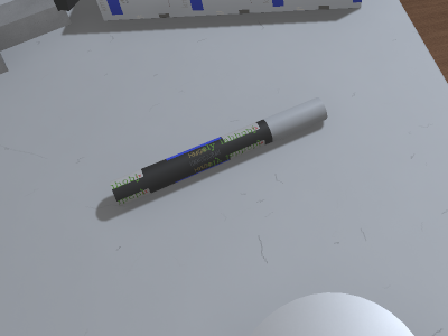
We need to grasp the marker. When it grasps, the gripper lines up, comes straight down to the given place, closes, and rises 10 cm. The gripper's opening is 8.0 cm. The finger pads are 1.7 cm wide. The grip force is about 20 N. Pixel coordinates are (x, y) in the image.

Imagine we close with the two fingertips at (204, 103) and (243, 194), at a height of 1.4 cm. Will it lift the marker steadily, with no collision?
No.
